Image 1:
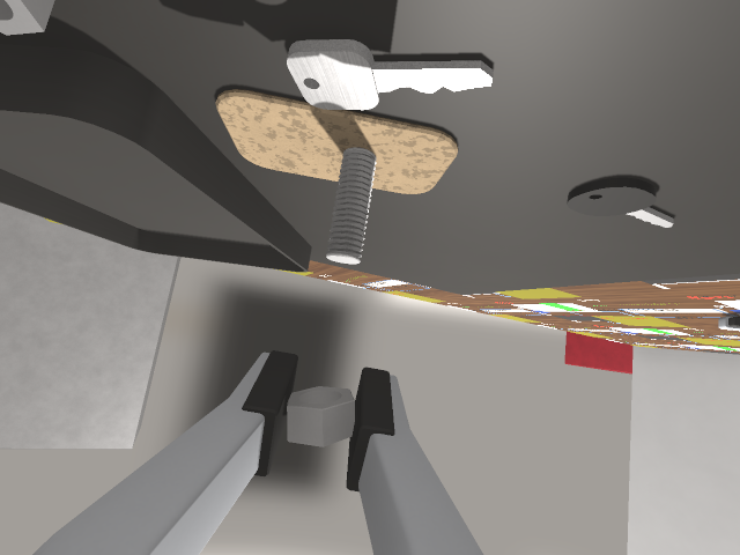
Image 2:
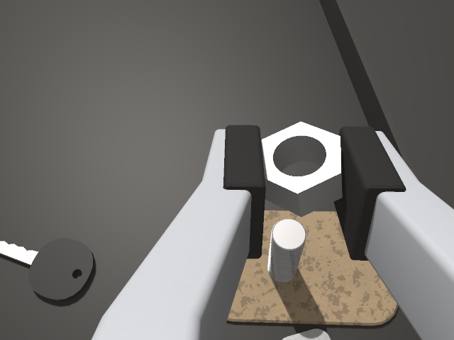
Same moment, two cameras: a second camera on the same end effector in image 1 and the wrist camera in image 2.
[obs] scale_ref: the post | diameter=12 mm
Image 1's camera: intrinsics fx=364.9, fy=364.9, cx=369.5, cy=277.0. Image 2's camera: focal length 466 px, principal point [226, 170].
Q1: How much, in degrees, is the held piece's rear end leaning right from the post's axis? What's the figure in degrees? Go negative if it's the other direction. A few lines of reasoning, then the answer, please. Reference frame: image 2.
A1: Leading end at [302, 180]
10 mm back along its center line: [299, 155]
If it were straight, that would be at [307, 160]
The difference has a component of 8.8 px left
At about 4.27 px/mm, that's 8.8 / 4.27 = 2.1 mm
Its rear end leans asin(2.1 / 10) = 12° that way, so its leading end points right
=> -12
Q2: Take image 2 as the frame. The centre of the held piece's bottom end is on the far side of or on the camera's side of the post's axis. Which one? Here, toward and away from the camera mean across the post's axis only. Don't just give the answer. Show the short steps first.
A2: Image 2: leading end at [302, 180], post at [289, 233]
Image 1: leading end at [320, 396], post at [343, 260]
Let g be the gap along the axis, d the offset away from image 2's camera, and s the offset to the right in image 2
s ≈ 0.8 mm
In image 2 it looks 13.9 mm out along the axis: 0.38 g + 0.92 d - 0.01 s = 13.9
In image 1 it looks 41.5 mm out along the axis: 0.98 g + 0.19 d - 0.04 s = 41.5
Solving: g = 42.9 mm, d = -2.6 mm
=> camera's side
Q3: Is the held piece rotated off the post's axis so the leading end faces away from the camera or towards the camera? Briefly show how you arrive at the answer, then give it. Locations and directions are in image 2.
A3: Leading end at [302, 180]
10 mm back along its center line: [299, 155]
If it were straight, that would be at [307, 160]
The difference has a component of 3.6 px away from the camera
At about 3.58 px/mm, that's 3.6 / 3.58 = 1.0 mm
Its rear end leans asin(1.0 / 10) = 6° that way, so its leading end points towards the camera
=> towards
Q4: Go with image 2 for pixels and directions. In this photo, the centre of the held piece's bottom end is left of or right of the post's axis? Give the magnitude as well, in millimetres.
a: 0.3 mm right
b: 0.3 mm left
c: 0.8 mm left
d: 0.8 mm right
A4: d
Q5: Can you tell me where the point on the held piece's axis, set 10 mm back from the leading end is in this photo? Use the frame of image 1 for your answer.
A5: [321, 429]
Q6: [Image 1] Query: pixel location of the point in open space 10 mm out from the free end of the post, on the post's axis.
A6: [338, 290]
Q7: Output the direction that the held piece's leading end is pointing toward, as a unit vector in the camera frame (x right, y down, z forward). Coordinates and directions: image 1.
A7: [-0.02, -1.00, 0.00]
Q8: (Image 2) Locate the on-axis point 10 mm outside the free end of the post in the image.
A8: [291, 221]
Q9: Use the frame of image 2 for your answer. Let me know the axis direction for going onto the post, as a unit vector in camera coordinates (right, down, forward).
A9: [0.04, 0.50, 0.87]
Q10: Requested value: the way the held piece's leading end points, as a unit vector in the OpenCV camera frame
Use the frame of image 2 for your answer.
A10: [0.21, 0.61, 0.76]
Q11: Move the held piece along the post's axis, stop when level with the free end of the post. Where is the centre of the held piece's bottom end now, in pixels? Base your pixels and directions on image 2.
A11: [289, 242]
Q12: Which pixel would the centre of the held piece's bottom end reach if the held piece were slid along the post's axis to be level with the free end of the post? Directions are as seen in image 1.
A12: [343, 258]
